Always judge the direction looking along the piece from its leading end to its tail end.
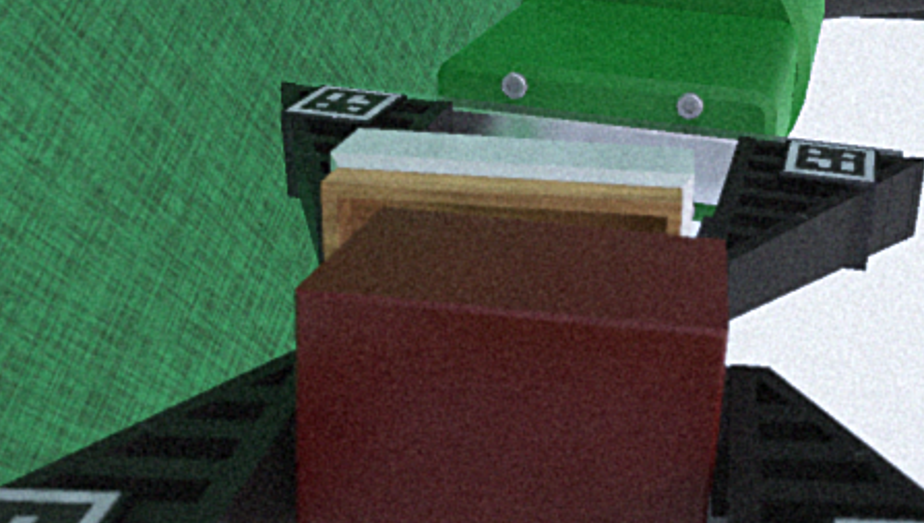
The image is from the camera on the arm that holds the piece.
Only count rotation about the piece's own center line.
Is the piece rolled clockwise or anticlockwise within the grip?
Anticlockwise
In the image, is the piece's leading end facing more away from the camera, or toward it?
Away
